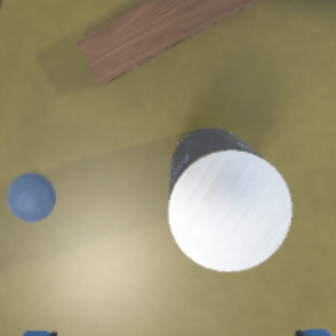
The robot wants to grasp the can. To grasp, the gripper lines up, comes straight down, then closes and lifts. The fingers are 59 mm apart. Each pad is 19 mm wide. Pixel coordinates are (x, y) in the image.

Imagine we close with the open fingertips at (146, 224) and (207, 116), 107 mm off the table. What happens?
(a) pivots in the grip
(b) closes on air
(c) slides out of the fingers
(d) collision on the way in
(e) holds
c
